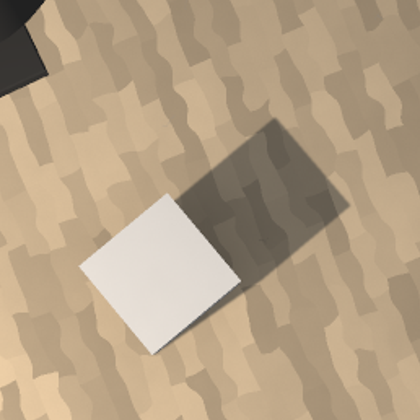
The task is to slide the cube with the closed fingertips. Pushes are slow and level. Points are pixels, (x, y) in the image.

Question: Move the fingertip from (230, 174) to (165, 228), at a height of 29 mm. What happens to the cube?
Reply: It slides, and turns counterclockwise by about 15° (seen from above).
